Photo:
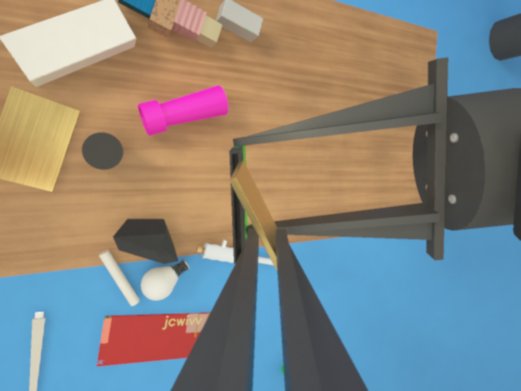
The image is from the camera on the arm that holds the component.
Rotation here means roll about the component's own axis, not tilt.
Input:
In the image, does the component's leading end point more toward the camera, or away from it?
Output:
Away
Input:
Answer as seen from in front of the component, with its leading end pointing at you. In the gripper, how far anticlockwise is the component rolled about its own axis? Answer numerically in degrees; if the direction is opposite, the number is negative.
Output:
-25
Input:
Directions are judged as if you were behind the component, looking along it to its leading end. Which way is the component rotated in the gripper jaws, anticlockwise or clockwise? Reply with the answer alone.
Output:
Anticlockwise
